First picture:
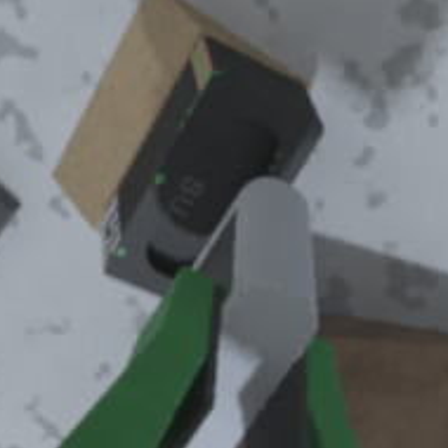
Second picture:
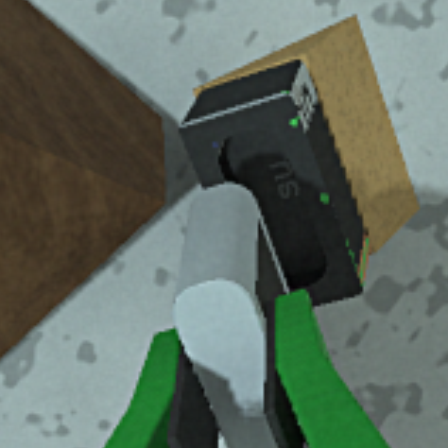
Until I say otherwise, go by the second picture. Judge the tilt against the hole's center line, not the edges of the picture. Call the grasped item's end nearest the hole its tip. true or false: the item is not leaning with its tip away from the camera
false
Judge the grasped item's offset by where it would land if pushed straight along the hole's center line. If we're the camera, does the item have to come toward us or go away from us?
toward us
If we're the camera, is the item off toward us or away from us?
away from us
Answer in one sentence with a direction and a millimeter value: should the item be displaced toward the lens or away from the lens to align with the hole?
It should be displaced 1 mm toward the lens.
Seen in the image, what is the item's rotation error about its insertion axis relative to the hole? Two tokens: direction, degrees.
clockwise 2
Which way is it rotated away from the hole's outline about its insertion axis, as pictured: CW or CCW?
CW
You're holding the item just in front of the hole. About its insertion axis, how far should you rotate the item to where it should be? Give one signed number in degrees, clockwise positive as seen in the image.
-2°
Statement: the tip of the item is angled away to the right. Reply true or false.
false
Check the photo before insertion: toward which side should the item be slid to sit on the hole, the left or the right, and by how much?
The right, 2 mm
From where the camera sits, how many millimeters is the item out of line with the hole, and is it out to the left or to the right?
2 mm, to the left
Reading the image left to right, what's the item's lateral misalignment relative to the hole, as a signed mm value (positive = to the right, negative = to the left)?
-2 mm
